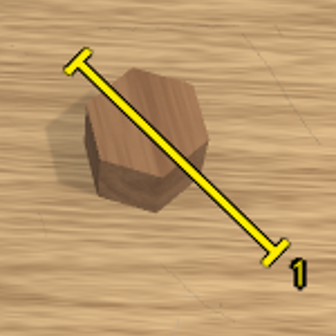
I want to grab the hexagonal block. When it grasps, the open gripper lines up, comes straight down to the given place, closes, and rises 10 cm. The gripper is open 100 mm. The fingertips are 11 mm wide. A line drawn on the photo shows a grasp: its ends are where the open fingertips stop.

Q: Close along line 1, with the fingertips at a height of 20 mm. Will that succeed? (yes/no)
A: yes
